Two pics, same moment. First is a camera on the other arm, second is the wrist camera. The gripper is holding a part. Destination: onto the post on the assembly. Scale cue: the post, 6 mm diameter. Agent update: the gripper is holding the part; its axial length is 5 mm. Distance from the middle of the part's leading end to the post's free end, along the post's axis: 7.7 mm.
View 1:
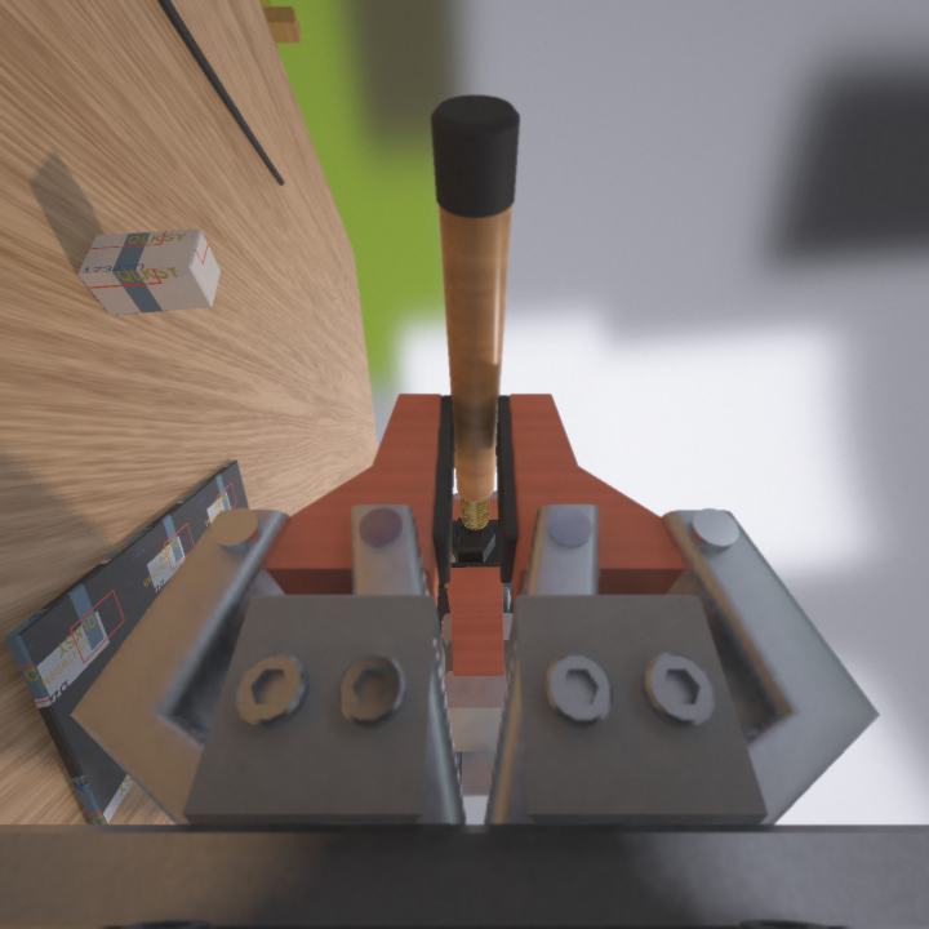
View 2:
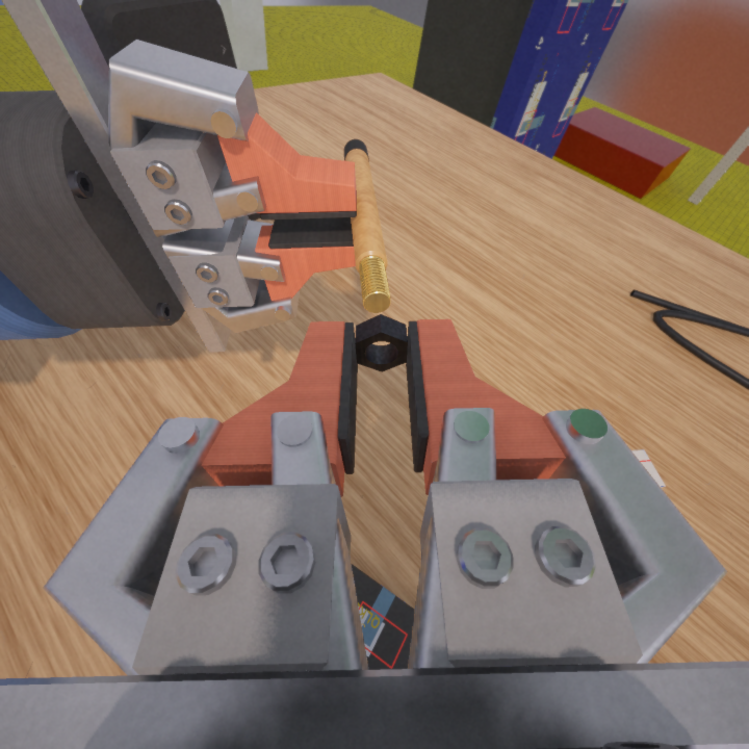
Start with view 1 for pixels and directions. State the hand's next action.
Swing the part's back end 2° left and 5° to the far side, pivoting on its leading end. Shift the part 1.1 mm right. Then guide it straight on.
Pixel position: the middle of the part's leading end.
[470, 534]
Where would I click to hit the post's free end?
[475, 518]
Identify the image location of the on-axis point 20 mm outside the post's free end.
[475, 556]
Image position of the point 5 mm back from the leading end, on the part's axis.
[471, 545]
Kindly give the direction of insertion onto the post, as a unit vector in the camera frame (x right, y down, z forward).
[0.00, -0.58, -0.82]
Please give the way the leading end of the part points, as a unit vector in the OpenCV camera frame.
[-0.04, -0.65, -0.76]
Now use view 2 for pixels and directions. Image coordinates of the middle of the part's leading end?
[381, 334]
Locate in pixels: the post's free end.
[377, 303]
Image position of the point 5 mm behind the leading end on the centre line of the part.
[381, 353]
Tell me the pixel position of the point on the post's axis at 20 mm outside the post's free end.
[388, 381]
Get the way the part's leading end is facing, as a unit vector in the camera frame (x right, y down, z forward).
[-0.02, -0.77, 0.63]
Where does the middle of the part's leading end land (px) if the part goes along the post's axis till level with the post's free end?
[377, 307]
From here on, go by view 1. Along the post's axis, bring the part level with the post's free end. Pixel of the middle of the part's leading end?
[470, 518]
